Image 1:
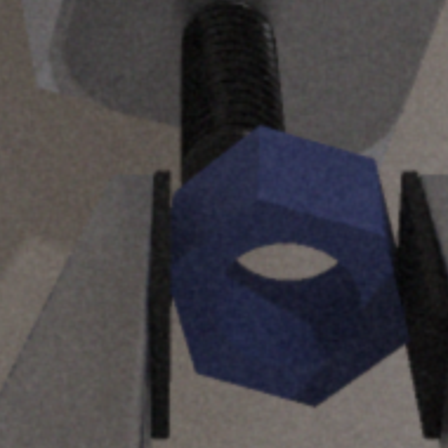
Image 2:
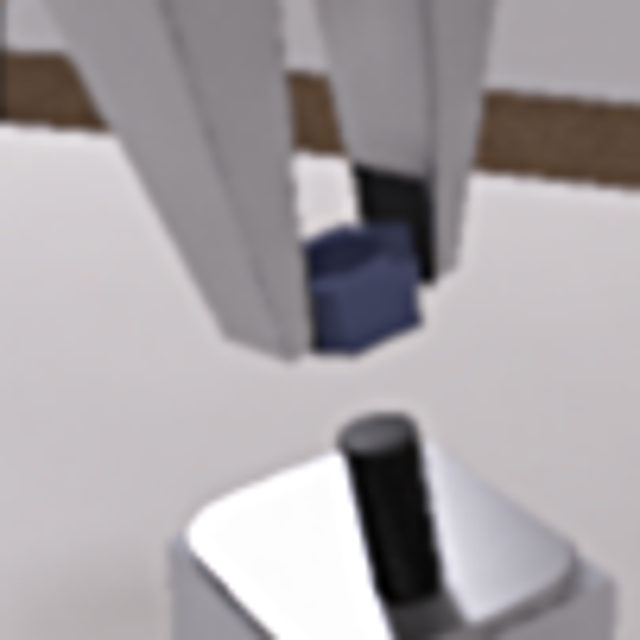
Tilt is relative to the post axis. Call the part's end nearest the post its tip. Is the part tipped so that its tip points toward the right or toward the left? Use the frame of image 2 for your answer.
Its tip points toward the right.
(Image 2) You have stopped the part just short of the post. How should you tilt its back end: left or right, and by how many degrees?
Right, 3°
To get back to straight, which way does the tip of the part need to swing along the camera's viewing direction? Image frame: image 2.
Toward the camera
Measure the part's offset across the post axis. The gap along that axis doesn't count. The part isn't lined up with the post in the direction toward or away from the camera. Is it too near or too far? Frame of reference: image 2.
Too far
